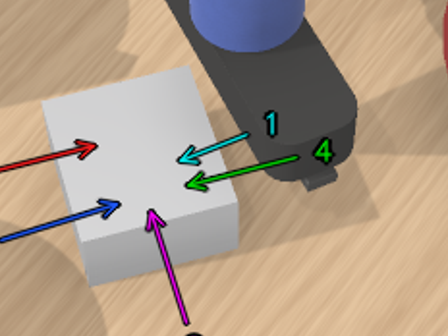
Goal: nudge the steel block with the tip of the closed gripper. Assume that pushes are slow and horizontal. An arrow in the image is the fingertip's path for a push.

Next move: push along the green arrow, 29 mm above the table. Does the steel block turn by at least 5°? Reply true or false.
true
